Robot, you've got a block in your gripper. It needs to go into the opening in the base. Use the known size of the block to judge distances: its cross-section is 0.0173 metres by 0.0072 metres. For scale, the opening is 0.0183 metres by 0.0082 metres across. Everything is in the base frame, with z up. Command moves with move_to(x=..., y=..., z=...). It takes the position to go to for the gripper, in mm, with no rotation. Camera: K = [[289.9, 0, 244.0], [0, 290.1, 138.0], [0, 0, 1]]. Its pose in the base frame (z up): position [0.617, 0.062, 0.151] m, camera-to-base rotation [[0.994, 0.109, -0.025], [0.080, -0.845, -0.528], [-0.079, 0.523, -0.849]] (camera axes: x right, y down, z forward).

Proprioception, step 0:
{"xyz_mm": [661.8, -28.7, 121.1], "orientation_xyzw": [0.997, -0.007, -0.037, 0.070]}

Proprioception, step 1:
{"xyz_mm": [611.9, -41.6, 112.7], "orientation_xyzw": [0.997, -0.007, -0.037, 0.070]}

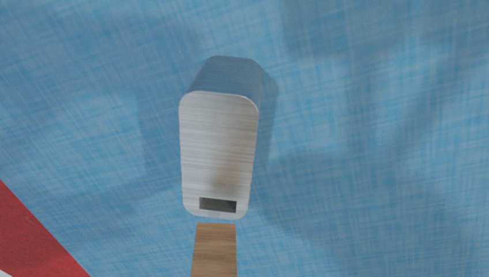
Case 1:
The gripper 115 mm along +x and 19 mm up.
move_to(x=726.9, y=-41.6, z=131.7)
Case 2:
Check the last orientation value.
[0.997, -0.007, -0.037, 0.070]
